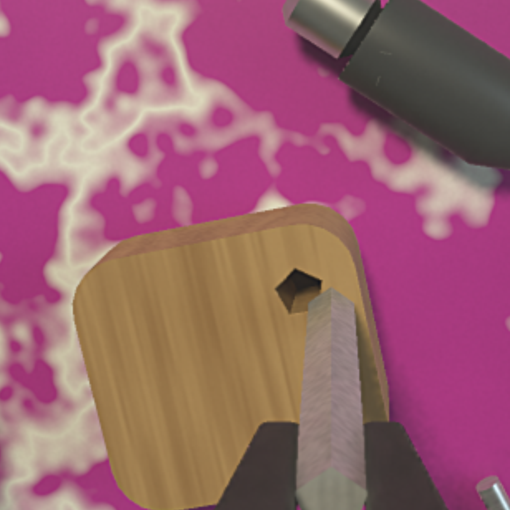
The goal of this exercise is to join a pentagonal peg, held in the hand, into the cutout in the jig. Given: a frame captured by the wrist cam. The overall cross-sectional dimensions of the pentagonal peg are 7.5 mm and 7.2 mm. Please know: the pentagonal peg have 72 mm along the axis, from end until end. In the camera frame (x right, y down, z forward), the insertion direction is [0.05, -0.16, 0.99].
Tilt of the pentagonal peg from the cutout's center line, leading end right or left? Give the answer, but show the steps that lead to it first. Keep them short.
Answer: Leading end at (331, 310)
50 mm back along its center line: (331, 424)
If it were straight, that would be at (309, 430)
The difference has a component of 19.1 px right
At about 8.24 px/mm, that's 19.1 / 8.24 = 2.3 mm
Its back end leans asin(2.3 / 50) = 3° that way, so its leading end points left
=> Left
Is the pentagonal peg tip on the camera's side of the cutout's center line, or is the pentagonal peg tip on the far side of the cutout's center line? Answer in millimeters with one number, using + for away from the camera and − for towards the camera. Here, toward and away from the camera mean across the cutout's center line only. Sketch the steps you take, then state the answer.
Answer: Leading end at (331, 310), cutout at (299, 292)
Gap along the axis ≈ 0.4 mm
Pushed straight in, it lands at (331, 309)
Its miss has a component of 9.1 px away from the camera
Scale that way ≈ 5.82 px/mm
Offset = 9.1 / 5.82 = 1.6 mm
=> 1.6
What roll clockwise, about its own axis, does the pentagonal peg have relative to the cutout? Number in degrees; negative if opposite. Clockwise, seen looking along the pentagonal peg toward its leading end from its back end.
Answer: 12
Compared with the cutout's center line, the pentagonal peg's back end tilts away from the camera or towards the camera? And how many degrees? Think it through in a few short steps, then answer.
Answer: If it were straight, the pentagonal peg would be seen about 17° from end-on
It's seen about 16° from end-on
Its back end leans 17 - 16 = 1° towards the camera, so its leading end points away from the camera
=> Towards, 1°
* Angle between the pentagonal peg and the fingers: 0°
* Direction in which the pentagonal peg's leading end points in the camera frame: [0.00, -0.15, 0.99]
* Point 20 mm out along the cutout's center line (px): (289, 330)
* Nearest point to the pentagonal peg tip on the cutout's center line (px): (299, 293)
